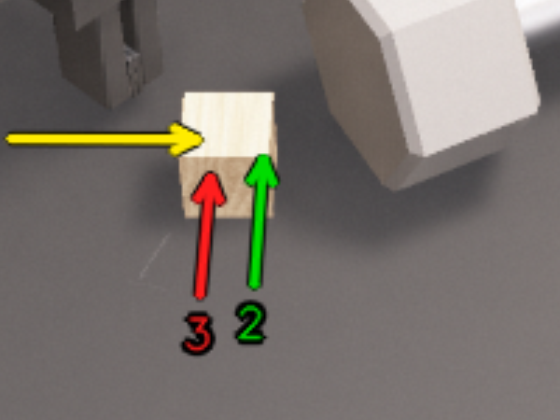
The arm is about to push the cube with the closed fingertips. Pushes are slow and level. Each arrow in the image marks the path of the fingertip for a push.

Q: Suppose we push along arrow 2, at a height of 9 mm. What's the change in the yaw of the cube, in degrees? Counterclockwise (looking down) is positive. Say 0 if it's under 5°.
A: 47
